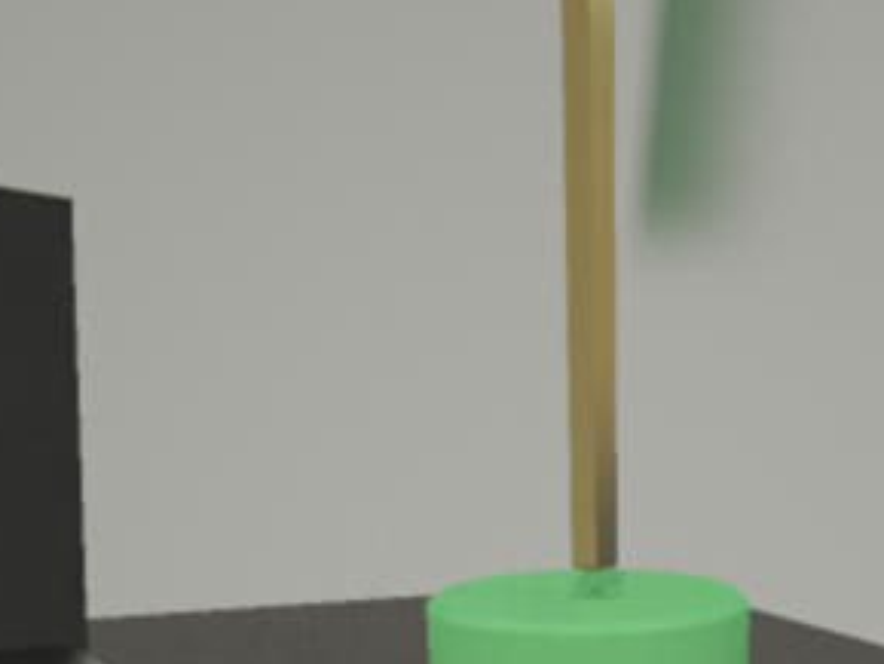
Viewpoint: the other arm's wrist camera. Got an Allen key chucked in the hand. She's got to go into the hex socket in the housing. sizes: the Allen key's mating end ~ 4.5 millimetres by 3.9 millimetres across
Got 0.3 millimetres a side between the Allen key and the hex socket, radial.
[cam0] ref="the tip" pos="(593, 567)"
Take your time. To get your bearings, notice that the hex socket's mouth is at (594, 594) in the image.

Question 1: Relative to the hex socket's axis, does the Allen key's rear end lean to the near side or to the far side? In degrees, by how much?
0°
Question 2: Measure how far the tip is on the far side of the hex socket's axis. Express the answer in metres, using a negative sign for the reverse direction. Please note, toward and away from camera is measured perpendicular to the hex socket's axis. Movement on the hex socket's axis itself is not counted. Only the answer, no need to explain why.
0.0000
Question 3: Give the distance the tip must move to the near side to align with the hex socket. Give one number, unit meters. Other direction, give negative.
0.0000
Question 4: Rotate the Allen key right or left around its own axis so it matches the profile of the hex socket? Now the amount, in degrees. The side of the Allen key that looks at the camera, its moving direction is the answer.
Hard to tell from this view: probably between 9° left and 19° right. A closer look or another angle would help.
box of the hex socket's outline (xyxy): [567, 589, 620, 599]
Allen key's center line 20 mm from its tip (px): (590, 319)
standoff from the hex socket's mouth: 0.0023 m
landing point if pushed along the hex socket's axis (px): (594, 594)
